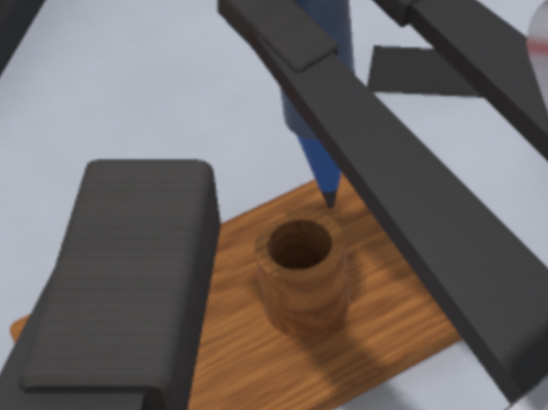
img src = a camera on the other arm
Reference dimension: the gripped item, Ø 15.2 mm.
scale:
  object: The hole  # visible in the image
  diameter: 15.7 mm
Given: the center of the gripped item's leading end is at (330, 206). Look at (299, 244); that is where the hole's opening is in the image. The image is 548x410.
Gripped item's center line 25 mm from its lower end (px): (322, 127)
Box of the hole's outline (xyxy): [267, 219, 331, 270]
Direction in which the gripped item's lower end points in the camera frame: [0.01, 0.64, 0.77]
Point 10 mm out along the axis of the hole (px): (295, 217)
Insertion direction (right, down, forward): [0.01, 0.64, 0.77]
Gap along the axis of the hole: 2.72 cm
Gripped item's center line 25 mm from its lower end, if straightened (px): (322, 127)
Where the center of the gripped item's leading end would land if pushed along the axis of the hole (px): (338, 280)

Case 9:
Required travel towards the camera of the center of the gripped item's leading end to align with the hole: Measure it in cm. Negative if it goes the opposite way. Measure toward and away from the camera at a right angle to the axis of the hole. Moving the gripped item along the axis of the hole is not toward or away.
-1.25

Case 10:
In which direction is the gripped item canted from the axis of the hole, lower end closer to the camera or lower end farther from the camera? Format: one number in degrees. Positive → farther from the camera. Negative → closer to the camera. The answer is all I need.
0
